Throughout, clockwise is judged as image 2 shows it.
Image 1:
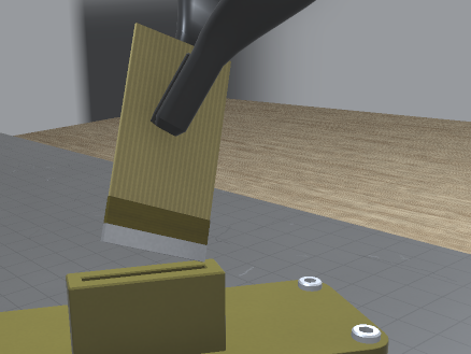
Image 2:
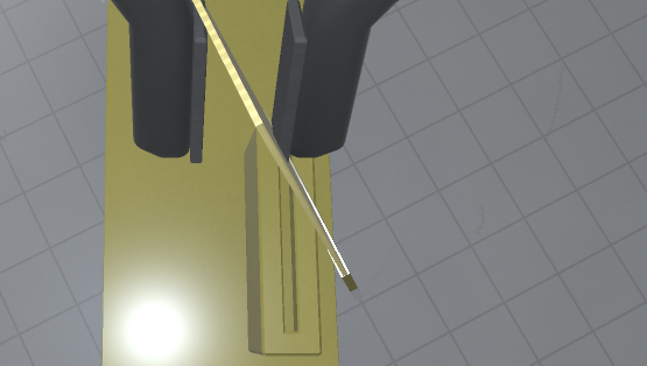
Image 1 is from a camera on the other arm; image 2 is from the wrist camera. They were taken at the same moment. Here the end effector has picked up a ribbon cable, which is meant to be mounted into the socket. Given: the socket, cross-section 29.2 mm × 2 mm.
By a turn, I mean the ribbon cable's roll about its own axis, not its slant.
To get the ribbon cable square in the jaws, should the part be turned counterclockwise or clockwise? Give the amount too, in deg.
Clockwise, 19°
